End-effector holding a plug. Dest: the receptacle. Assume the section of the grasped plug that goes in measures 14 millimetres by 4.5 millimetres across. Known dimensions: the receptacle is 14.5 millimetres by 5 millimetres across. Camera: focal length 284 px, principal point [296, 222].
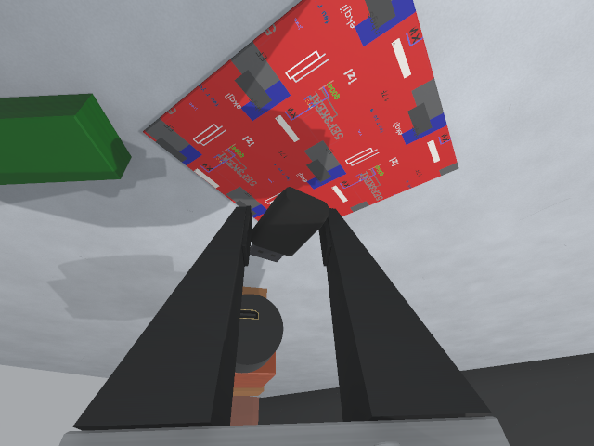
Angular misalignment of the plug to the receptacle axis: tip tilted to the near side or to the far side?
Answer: near side
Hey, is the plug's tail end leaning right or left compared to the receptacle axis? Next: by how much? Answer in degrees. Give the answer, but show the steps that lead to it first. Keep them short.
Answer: Tip at [262, 254]
30 mm back along its center line: [297, 213]
If it were straight, that would be at [276, 212]
The difference has a component of 20.5 px right
At about 2.68 px/mm, that's 20.5 / 2.68 = 7.6 mm
Its tail end leans asin(7.6 / 30) = 15° that way, so its tip points left
Answer: 15° right
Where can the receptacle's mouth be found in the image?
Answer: [247, 314]
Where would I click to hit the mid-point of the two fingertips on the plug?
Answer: [286, 216]
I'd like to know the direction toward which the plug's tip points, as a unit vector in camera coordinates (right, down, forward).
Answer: [-0.52, 0.59, 0.62]
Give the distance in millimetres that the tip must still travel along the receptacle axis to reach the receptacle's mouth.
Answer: 73.7 mm
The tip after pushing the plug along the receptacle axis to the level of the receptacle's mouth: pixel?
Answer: [242, 313]
